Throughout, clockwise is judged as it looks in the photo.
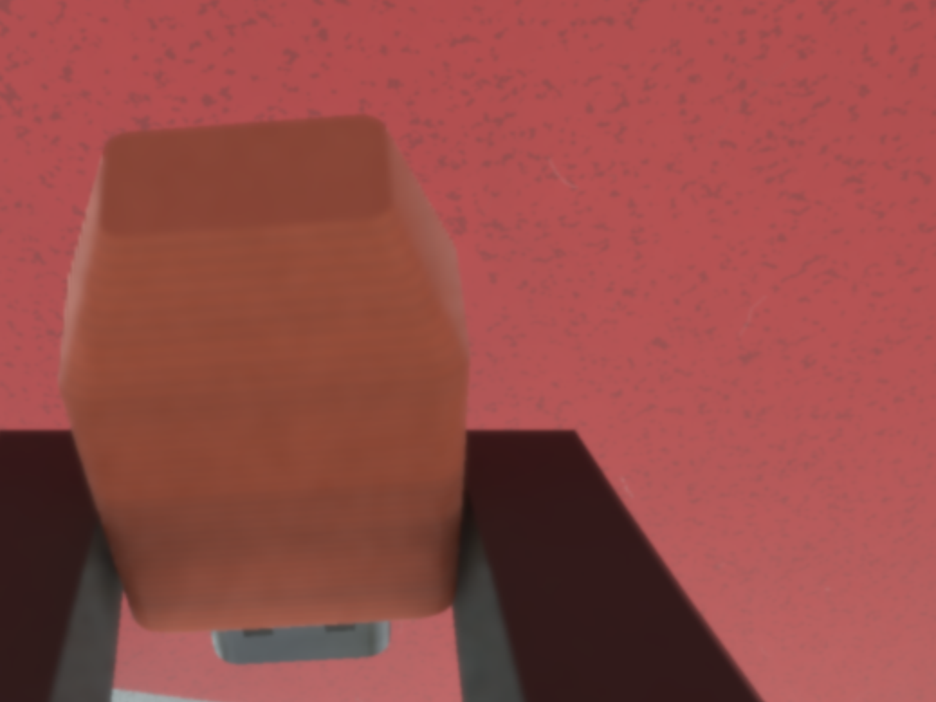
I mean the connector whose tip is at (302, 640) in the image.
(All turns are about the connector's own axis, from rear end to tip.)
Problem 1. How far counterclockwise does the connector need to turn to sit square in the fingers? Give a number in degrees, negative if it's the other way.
-1
